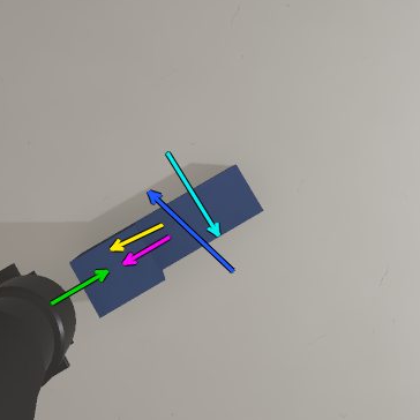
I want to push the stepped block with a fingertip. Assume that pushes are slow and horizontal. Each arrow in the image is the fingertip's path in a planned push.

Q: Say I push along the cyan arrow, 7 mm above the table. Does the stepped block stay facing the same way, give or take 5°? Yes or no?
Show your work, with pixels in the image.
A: The push goes from (168, 153) to (217, 234).
In the image, it goes mostly down.
The center of mass is at (145, 249).
The push's line passes right of the center of mass.
Pushing down, right of the center of mass, turns it clockwise.
Answer: No
